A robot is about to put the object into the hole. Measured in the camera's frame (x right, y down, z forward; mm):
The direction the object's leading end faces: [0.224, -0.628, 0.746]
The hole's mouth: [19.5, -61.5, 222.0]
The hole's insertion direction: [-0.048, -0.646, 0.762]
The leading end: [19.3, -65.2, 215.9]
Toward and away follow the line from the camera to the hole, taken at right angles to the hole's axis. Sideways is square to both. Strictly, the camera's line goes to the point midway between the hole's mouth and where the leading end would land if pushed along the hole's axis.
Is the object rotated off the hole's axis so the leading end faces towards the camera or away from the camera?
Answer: Away
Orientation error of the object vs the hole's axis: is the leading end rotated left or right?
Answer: Right
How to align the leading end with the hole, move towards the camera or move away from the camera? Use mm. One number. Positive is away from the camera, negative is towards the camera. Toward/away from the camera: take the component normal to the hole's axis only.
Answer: +6.6
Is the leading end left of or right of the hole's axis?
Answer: Right
